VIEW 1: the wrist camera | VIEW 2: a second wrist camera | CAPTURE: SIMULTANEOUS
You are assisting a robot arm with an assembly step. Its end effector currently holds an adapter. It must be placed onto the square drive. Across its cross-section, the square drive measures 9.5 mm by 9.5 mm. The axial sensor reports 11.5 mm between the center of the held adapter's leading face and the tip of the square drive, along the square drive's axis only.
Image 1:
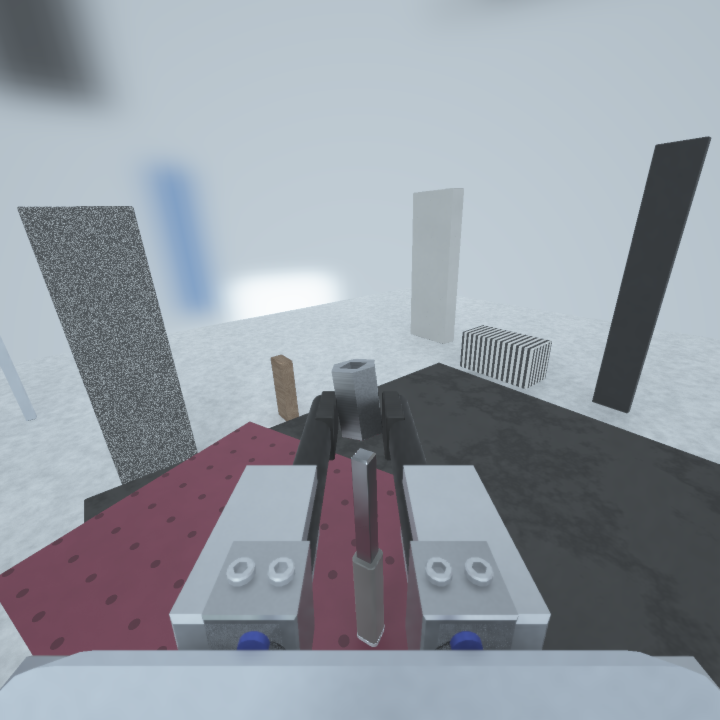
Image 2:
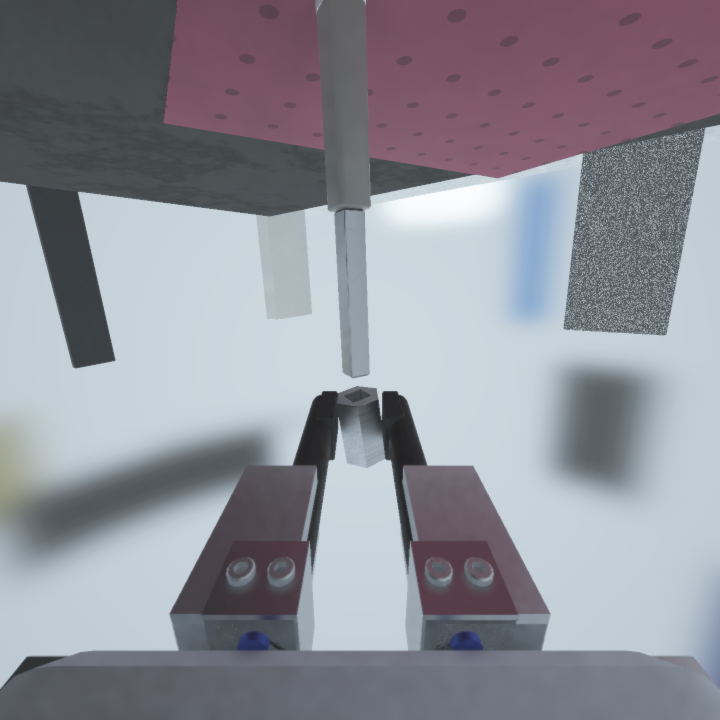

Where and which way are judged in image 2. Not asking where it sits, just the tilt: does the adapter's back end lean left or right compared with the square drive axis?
right
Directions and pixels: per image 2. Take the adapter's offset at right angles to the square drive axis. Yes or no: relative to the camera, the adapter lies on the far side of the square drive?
Yes
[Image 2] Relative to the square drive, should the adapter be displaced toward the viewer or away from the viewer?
Toward the viewer
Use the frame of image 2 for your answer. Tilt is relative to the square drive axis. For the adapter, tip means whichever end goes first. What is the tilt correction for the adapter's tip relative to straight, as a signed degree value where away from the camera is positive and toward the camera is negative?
+6°
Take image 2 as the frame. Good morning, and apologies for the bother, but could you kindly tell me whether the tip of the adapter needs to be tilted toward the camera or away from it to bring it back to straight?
Away
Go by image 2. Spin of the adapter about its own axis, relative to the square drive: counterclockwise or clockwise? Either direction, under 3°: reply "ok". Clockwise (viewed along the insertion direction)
ok
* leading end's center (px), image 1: [362, 429]
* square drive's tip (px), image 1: [363, 454]
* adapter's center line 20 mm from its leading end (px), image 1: [357, 391]
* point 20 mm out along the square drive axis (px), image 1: [362, 419]
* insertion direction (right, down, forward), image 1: [0.04, 0.93, 0.37]
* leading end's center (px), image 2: [357, 395]
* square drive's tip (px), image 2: [356, 375]
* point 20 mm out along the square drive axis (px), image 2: [357, 416]
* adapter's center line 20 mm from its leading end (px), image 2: [362, 431]
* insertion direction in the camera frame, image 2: [-0.04, -0.97, -0.25]
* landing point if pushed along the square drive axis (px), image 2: [356, 372]
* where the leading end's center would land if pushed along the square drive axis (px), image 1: [363, 449]
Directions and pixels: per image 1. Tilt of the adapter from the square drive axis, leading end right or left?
right
